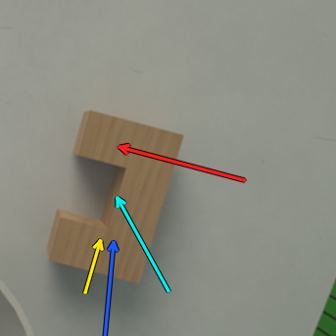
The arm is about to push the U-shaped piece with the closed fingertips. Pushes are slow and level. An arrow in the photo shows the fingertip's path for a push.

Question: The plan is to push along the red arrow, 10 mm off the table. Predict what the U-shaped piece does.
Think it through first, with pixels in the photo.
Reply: The push goes from (244, 180) to (119, 147).
In the photo, it goes mostly left.
The center of mass is at (116, 196).
The push's line passes above the center of mass.
Pushing left, above the center of mass, turns it counterclockwise.
Answer: It slides, and turns counterclockwise by about 40° (seen from above).
